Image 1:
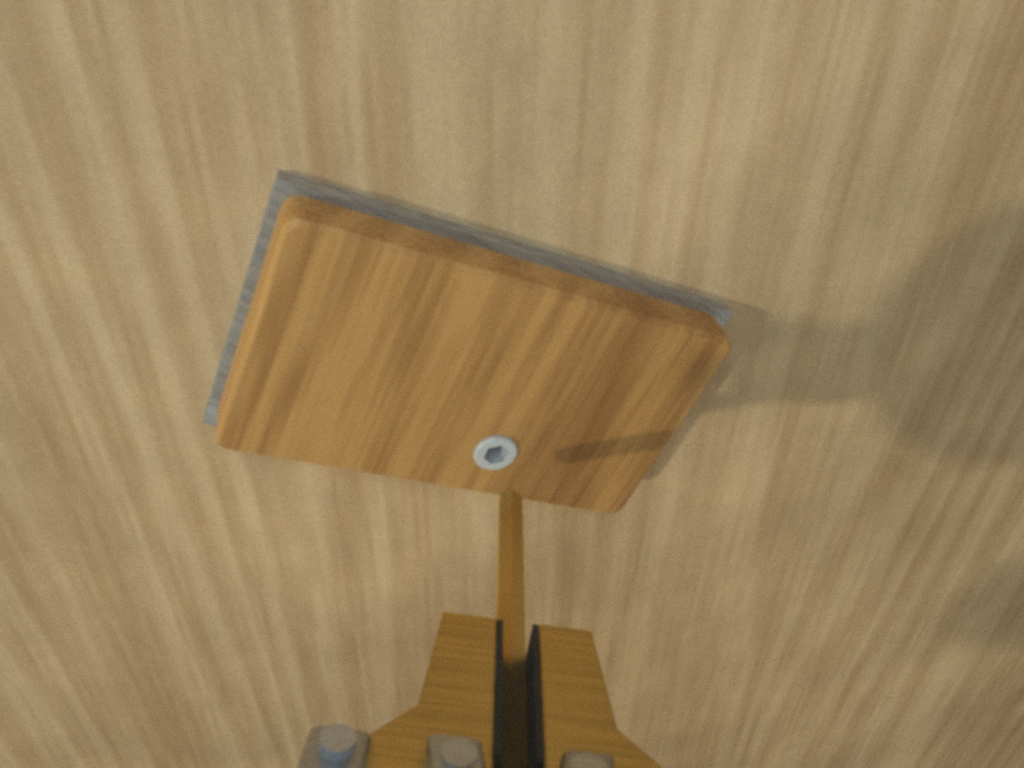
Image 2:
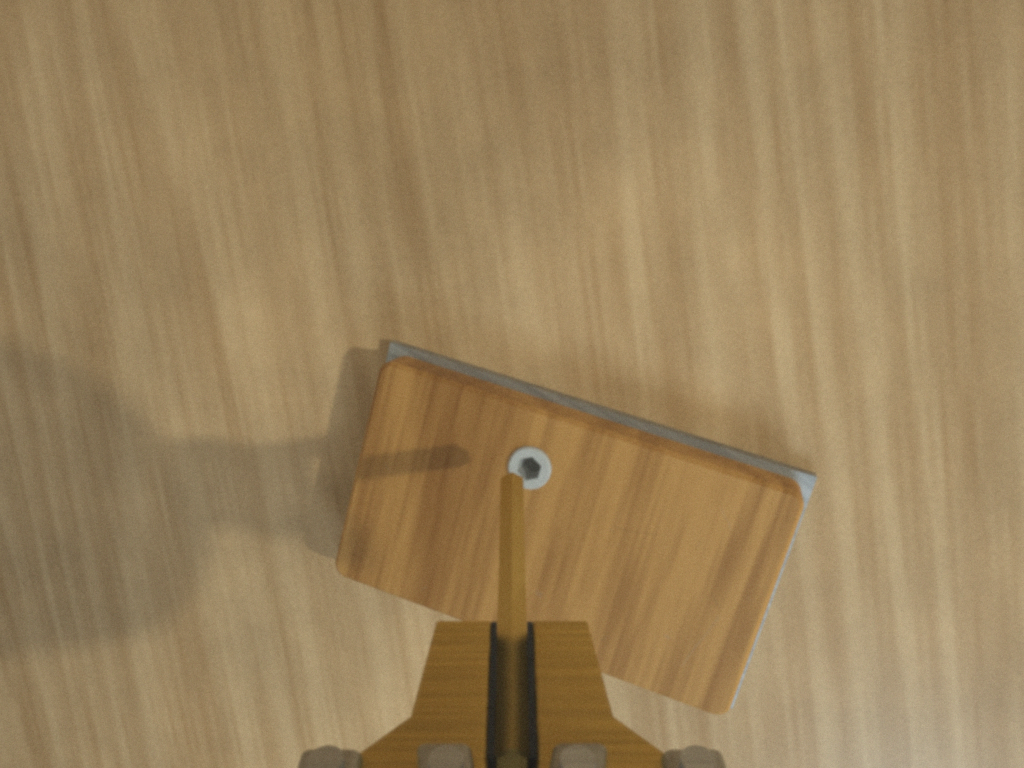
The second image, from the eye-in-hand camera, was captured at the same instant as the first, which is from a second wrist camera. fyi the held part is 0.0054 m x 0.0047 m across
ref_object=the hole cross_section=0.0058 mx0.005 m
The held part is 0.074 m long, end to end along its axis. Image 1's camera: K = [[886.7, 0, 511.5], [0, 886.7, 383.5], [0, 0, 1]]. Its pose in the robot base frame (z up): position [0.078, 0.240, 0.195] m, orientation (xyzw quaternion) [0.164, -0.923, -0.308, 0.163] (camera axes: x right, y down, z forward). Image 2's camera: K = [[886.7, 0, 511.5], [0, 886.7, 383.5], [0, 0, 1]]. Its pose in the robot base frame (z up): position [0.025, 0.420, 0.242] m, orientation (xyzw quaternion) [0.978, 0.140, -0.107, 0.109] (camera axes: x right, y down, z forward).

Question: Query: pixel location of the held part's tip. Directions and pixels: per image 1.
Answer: (510, 499)

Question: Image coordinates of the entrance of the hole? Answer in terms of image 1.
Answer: (496, 454)

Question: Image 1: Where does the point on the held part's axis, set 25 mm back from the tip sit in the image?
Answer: (510, 569)

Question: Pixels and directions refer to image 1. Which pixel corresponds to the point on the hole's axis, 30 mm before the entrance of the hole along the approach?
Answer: (524, 558)

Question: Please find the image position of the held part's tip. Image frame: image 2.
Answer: (512, 482)

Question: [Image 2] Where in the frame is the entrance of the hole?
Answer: (528, 468)

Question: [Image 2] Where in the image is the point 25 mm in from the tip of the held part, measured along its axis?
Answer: (512, 551)

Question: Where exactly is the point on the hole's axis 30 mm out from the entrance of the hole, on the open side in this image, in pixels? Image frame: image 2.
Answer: (494, 511)

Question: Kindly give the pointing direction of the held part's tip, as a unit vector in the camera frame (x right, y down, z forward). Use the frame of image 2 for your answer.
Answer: [0.00, -0.41, 0.91]

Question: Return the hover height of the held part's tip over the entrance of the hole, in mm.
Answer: 13.0 mm

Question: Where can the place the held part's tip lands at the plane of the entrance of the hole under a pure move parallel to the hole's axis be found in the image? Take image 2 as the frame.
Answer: (525, 465)

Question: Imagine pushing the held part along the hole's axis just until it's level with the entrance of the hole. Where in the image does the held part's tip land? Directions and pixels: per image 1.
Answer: (498, 457)

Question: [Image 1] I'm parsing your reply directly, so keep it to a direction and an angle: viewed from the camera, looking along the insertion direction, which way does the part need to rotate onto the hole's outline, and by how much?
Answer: clockwise 13°

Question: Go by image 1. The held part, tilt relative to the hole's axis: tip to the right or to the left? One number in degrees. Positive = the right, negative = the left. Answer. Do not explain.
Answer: 8

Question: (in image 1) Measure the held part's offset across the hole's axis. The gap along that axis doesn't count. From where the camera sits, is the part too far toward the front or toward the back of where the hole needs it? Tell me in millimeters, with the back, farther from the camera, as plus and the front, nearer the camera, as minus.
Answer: +0.9 mm

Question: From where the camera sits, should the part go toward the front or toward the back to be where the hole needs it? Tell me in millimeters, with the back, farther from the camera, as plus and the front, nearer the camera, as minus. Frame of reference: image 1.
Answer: -0.9 mm

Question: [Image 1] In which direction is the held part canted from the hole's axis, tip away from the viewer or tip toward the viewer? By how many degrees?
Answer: Away, 17°

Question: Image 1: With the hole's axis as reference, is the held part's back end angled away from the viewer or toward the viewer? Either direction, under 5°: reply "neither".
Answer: Toward
